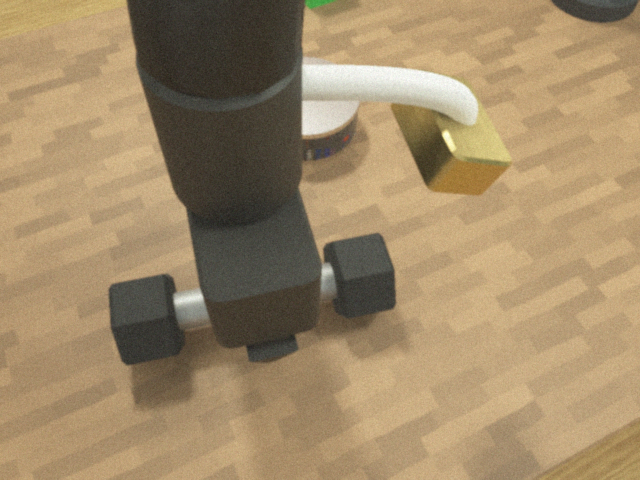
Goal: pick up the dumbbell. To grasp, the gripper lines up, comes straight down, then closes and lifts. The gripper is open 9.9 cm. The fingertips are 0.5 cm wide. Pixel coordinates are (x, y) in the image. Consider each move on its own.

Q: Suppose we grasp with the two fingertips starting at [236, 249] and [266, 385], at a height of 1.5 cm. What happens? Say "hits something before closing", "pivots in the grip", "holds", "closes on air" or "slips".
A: holds

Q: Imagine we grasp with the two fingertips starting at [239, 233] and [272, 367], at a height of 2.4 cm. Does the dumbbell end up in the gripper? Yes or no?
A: Yes

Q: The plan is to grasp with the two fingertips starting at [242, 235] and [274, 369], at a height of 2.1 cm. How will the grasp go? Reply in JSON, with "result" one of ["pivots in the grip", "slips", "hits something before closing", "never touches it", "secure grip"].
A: {"result": "secure grip"}
